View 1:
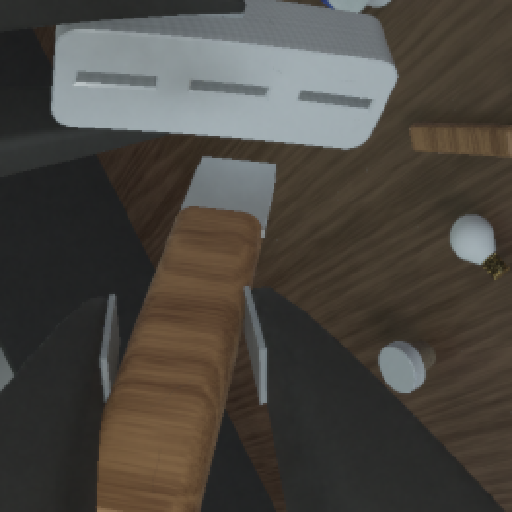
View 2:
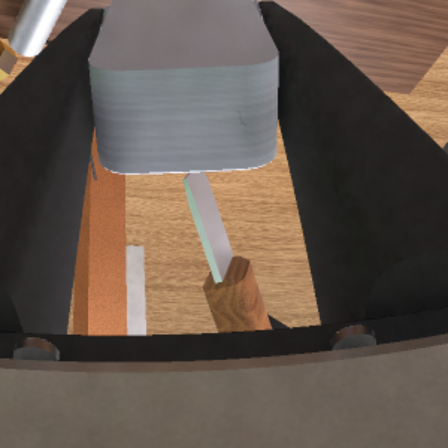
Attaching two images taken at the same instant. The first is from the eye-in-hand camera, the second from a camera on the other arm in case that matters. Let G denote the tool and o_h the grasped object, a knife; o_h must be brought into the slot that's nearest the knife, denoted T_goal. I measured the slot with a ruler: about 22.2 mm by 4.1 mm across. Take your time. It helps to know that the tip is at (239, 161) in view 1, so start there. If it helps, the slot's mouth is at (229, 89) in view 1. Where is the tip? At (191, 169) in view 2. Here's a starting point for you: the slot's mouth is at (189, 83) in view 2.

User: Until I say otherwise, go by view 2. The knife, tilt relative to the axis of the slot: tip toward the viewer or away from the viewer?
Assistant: away
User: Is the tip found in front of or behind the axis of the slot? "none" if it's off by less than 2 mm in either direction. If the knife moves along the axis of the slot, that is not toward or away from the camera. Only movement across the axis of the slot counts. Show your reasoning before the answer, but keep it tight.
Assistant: View 2: tip at (191, 169), slot at (189, 83)
View 1: tip at (239, 161), slot at (229, 89)
Let g be the gap along the axis, d the offset away from view 2's camera, and s the offset to the right in view 2
s ≈ -0.4 mm
In view 2 it looks 25.2 mm out along the axis: 0.93 g - 0.36 d = 25.2
In view 1 it looks 0.2 mm across the axis (right is positive): 0.96 d + 0.29 s = 0.2
Solving: g = 27.2 mm, d = 0.3 mm
Answer: none
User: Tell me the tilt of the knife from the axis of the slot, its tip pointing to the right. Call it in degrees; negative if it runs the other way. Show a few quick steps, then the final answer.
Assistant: Tip at (191, 169)
30 mm back along its center line: (222, 262)
If it were straight, that would be at (194, 252)
The difference has a component of 27.1 px to the right
At about 3.29 px/mm, that's 27.1 / 3.29 = 8.2 mm
Its back end leans asin(8.2 / 30) = 16° that way, so its tip points to the left
Answer: -16
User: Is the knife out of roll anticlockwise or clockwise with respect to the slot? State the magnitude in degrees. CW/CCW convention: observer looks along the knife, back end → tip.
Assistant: anticlockwise, 11 deg
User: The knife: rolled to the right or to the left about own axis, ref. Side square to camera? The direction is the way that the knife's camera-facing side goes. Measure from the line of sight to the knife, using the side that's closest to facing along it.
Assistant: left
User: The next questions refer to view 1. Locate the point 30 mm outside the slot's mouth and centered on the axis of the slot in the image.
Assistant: (239, 168)
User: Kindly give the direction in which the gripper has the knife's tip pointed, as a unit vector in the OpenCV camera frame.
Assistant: [0.21, -0.65, 0.73]
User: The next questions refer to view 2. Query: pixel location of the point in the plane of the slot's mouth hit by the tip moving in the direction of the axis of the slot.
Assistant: (188, 82)
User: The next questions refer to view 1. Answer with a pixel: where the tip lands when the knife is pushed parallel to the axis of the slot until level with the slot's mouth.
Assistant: (230, 90)
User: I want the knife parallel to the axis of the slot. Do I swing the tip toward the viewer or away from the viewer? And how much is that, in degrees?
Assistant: toward, 21 deg
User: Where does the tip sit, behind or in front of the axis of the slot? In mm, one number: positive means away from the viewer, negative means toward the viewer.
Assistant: +0.5
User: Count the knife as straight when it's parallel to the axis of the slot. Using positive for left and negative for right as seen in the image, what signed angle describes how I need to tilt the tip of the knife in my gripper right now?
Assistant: 12°
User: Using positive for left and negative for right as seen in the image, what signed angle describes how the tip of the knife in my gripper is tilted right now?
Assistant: -12°
